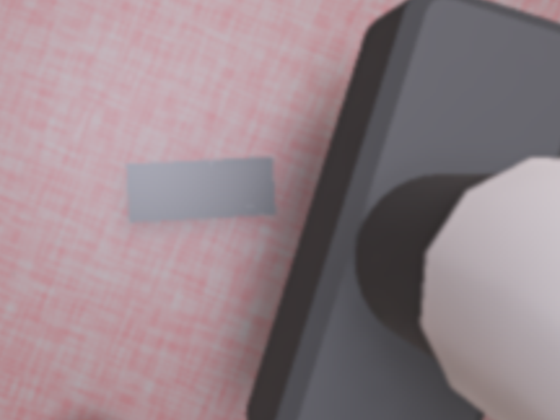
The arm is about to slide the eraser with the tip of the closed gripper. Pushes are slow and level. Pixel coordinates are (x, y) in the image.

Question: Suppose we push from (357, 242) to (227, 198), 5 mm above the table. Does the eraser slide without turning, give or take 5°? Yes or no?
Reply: Yes
